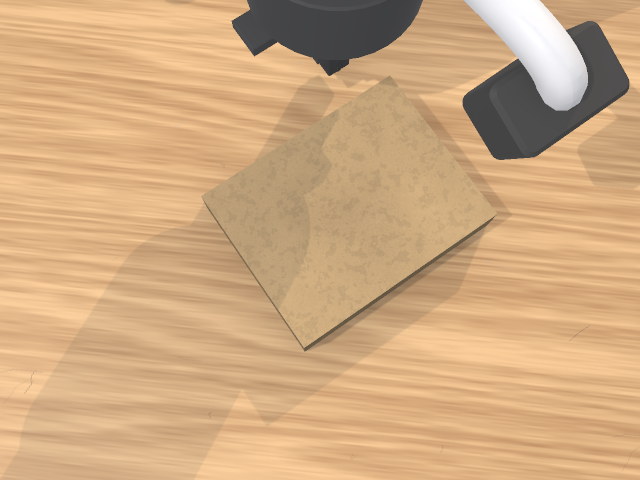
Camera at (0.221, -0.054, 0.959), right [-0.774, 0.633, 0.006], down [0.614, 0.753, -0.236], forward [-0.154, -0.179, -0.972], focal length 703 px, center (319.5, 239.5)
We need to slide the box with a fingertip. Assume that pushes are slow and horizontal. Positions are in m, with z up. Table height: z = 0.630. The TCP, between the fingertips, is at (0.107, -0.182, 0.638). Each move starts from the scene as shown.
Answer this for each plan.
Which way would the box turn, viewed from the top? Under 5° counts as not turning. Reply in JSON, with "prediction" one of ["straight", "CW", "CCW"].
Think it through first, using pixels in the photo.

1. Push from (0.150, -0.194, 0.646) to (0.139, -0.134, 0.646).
Center of mass: (348, 211)
Path: (248, 85) to (343, 162)
Looking along the push, its line passes 0.015 m left of the center of mass.
Pushing on the left turns it clockwise.
Answer: {"prediction": "CW"}

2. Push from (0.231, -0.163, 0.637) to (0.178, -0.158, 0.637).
Center of mass: (348, 211)
Path: (154, 240) to (249, 179)
Looking along the push, its line passes 0.041 m left of the center of mass.
Pushing on the left turns it clockwise.
Answer: {"prediction": "CW"}

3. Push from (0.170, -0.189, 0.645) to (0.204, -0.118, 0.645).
Center of mass: (348, 211)
Path: (221, 117) to (256, 275)
Looking along the push, its line passes 0.048 m right of the center of mass.
Pushing on the right turns it counterclockwise.
Answer: {"prediction": "CCW"}

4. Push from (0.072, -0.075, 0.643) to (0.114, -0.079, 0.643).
Center of mass: (348, 211)
Path: (531, 171) to (460, 220)
Looking along the push, its line passes 0.034 m left of the center of mass.
Pushing on the left turns it clockwise.
Answer: {"prediction": "CW"}

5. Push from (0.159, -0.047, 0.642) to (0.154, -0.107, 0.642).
Center of mass: (348, 211)
Path: (434, 334) to (356, 227)
Looking along the push, its line passes 0.002 m left of the center of mass.
That leaves almost no lever to turn it.
Answer: {"prediction": "straight"}
